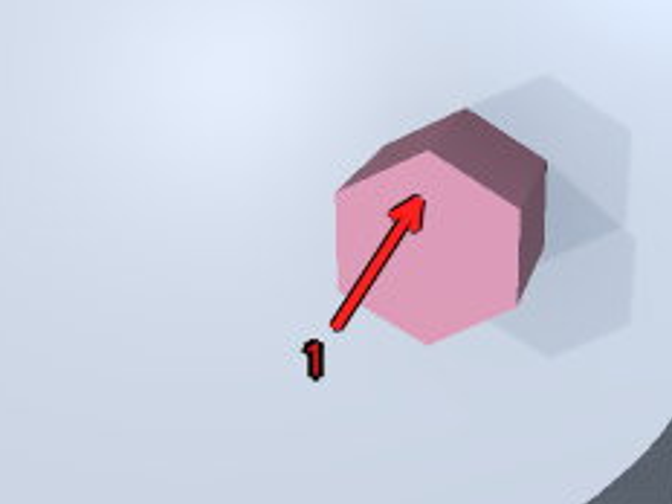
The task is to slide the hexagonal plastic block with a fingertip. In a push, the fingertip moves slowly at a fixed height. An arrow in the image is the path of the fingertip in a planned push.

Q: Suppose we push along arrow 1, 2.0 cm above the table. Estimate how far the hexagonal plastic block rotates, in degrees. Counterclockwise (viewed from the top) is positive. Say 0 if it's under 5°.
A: -51
